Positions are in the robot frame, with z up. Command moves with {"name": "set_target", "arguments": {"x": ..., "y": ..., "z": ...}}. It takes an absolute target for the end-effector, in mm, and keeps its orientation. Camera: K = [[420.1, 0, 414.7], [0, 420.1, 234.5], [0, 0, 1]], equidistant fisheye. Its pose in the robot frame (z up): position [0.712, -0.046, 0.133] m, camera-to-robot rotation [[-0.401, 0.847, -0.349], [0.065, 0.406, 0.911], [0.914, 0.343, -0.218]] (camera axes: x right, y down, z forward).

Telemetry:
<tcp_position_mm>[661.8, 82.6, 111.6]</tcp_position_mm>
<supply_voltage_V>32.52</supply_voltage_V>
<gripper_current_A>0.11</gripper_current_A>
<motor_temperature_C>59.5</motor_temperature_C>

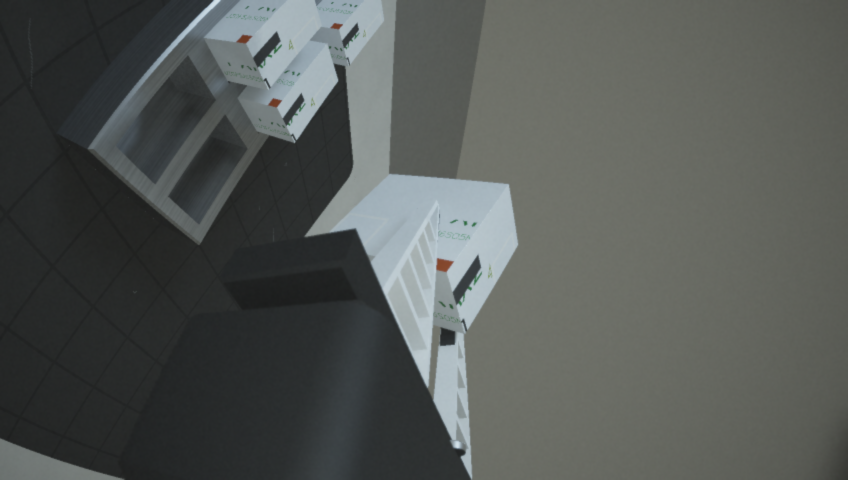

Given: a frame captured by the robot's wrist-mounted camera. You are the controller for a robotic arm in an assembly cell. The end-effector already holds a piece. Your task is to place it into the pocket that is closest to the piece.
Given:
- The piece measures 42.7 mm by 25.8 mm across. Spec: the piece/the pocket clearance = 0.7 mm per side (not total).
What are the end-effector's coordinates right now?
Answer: [661.8, 82.6, 111.6]
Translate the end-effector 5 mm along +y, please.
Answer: {"name": "set_target", "arguments": {"x": 661.8, "y": 87.6, "z": 111.6}}
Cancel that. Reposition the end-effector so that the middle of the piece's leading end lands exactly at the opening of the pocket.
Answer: {"name": "set_target", "arguments": {"x": 662.0, "y": 80.2, "z": 31.0}}
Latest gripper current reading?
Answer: 0.11 A
